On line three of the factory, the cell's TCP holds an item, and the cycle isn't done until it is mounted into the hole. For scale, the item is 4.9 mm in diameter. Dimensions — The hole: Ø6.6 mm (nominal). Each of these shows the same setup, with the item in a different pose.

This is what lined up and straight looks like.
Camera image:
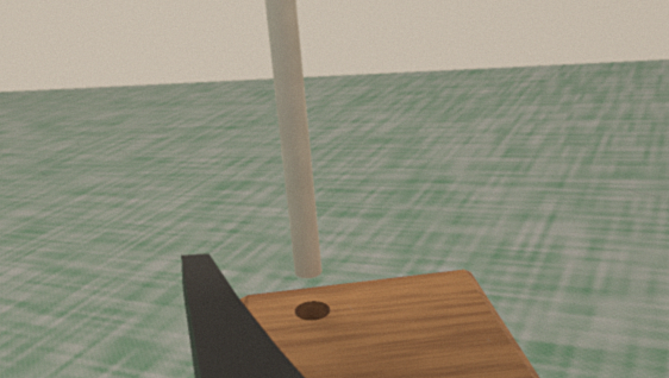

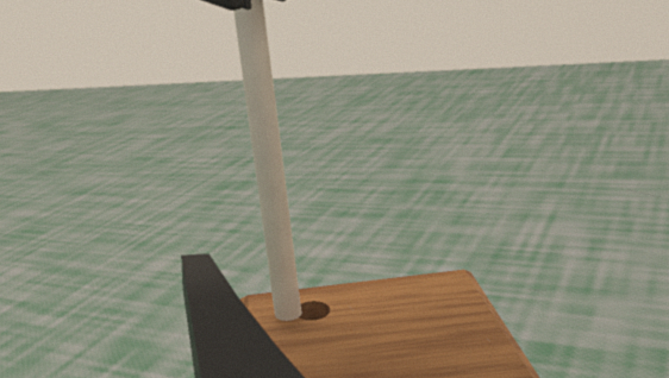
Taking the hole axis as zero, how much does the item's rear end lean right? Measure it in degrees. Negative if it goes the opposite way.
-0.7
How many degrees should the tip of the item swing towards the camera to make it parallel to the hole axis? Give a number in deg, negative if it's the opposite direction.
-2.6
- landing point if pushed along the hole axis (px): (288, 318)
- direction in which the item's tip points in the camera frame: [0.16, 0.93, 0.33]

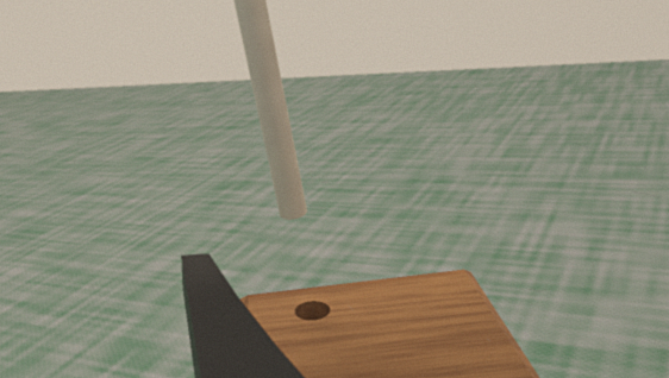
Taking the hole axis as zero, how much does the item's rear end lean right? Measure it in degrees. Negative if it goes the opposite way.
-4.6
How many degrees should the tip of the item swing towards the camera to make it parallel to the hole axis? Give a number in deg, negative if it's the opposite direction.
4.2
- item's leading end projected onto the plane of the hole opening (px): (303, 309)
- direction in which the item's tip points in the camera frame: [0.24, 0.87, 0.42]
